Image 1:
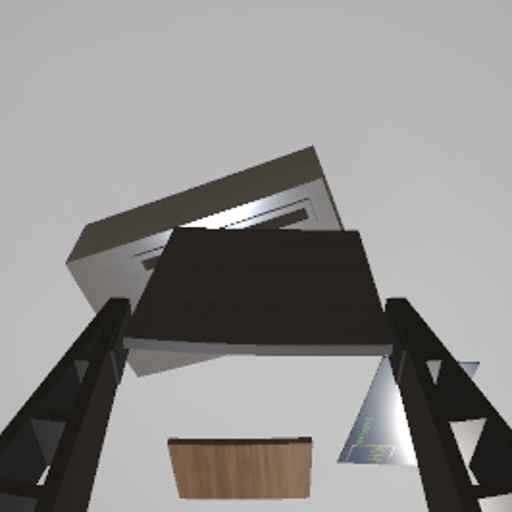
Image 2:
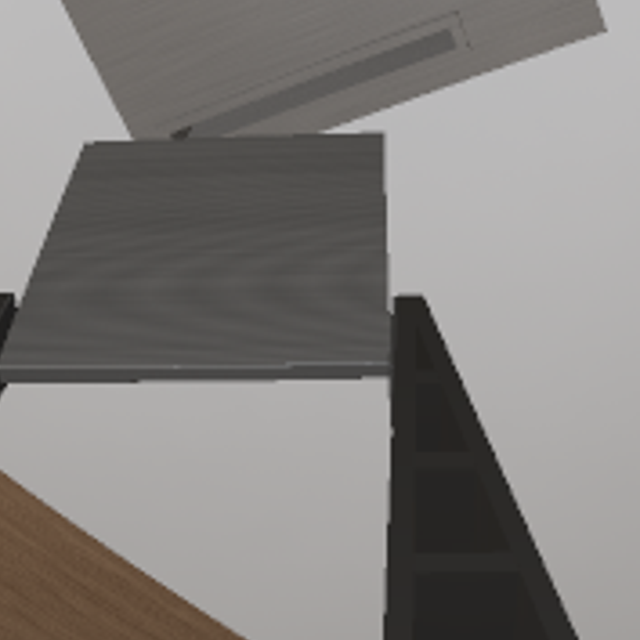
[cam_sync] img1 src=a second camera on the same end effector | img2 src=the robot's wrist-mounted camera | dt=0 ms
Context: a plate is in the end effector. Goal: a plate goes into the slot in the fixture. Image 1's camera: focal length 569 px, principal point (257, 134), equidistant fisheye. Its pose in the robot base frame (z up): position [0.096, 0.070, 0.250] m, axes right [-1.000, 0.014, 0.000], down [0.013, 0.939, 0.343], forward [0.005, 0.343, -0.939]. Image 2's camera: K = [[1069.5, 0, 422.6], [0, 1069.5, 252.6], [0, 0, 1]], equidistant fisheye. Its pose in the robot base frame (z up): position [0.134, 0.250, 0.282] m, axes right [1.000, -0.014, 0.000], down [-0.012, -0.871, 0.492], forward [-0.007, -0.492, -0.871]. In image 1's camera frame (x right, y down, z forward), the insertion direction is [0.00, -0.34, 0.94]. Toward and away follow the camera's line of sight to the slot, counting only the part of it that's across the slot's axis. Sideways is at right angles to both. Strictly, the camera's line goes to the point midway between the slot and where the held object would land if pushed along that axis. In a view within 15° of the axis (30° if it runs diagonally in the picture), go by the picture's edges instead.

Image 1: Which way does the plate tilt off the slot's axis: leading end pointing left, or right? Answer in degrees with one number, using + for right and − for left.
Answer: 3
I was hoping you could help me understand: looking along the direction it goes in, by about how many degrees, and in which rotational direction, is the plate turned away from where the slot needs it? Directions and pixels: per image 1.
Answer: 21° clockwise
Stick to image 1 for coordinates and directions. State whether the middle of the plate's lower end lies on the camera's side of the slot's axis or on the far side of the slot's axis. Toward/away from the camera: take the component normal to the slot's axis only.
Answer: Camera's side
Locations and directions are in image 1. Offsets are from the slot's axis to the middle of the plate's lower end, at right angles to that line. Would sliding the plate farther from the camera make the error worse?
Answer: No
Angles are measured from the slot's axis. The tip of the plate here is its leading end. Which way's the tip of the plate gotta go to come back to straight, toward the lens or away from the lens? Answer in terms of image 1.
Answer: Toward
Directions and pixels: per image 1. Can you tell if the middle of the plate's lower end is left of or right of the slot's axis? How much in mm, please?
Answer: Right, 15 mm
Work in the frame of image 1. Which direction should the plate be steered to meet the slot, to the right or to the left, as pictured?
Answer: It should be steered to the left.
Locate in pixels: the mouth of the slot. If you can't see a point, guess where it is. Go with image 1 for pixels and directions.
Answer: (222, 241)
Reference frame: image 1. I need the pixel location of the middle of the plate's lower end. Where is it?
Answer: (266, 233)
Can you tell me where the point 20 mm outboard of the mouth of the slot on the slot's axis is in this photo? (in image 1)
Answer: (218, 272)
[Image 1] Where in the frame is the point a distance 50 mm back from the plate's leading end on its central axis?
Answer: (259, 309)
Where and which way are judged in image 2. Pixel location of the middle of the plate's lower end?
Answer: (232, 143)
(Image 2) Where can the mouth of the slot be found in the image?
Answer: (309, 91)
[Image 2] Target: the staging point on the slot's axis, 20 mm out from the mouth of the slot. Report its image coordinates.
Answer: (298, 128)
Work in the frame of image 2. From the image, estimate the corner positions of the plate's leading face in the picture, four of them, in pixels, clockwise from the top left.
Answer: (84, 141), (384, 131), (384, 145), (87, 155)
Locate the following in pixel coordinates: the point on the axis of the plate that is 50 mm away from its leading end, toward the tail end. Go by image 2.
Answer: (201, 298)
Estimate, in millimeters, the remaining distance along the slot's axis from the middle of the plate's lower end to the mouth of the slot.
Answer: 8 mm
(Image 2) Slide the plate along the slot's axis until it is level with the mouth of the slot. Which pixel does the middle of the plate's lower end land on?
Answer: (238, 127)
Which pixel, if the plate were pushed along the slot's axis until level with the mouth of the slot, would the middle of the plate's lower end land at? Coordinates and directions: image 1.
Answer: (265, 221)
